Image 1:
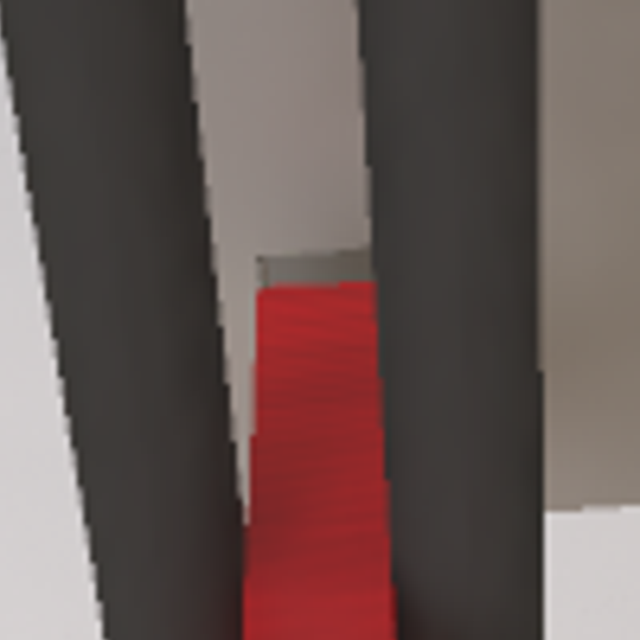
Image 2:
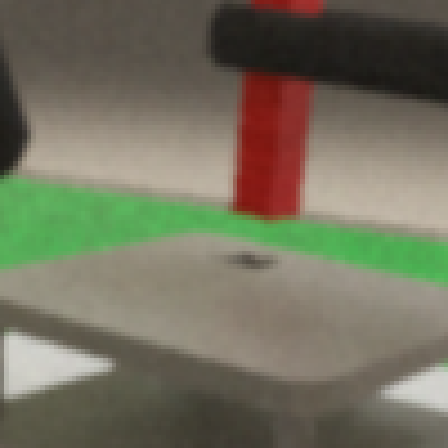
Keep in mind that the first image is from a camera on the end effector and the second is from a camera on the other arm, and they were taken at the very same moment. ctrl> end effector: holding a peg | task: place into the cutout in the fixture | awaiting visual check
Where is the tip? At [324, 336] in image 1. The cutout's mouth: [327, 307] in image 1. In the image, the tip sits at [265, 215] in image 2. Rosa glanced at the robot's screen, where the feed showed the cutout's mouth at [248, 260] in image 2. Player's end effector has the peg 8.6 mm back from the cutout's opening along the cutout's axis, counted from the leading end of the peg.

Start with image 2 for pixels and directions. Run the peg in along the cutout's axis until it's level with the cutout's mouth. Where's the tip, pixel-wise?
[261, 263]

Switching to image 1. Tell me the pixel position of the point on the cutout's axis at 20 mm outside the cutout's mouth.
[327, 461]

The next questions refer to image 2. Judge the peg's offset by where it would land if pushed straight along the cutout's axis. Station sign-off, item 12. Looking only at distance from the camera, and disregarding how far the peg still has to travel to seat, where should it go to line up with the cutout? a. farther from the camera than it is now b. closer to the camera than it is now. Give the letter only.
a

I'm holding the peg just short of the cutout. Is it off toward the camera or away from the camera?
It's off toward the camera.

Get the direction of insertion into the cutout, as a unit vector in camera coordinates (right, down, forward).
[-0.12, 0.98, 0.17]

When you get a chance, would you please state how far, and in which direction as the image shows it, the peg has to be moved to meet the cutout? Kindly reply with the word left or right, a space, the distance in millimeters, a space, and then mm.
left 2.3 mm

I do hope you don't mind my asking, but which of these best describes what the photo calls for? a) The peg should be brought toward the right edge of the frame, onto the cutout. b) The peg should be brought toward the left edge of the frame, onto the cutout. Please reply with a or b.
b

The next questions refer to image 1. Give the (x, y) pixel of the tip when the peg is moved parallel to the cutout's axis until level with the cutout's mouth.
[324, 274]

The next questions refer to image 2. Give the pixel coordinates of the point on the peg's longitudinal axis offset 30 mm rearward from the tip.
[282, 43]

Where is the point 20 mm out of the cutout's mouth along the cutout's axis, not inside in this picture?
[258, 148]

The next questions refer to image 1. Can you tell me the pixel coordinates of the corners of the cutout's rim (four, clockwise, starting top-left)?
[260, 259], [382, 248], [392, 354], [275, 364]

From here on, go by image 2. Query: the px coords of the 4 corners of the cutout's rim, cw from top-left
[213, 258], [243, 252], [284, 261], [255, 268]

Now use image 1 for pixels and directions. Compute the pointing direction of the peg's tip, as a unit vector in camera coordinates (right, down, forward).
[-0.03, -0.69, 0.72]

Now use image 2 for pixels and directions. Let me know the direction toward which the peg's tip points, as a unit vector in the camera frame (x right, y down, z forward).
[-0.12, 0.98, 0.17]
